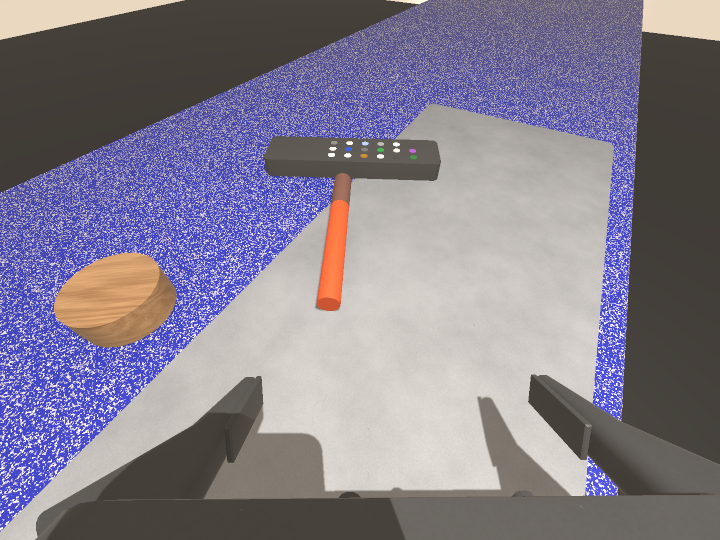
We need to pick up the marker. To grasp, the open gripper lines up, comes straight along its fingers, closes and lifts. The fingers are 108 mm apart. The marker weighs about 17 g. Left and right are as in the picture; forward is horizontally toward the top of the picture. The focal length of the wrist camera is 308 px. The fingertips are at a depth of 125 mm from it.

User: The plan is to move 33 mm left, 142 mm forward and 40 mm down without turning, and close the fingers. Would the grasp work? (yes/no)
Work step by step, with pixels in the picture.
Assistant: Open fingertips: (269, 226) and (404, 226)
Their height above the table: 11 mm
Way in: clear.
The fingers overlap it by 15 mm from their tips.
Width at the pads: 15 mm
Once gripped, the pads press on it head-on.
Weight: about 17 g
Center of mass: (337, 231)
The pads can hold that.
Answer: yes
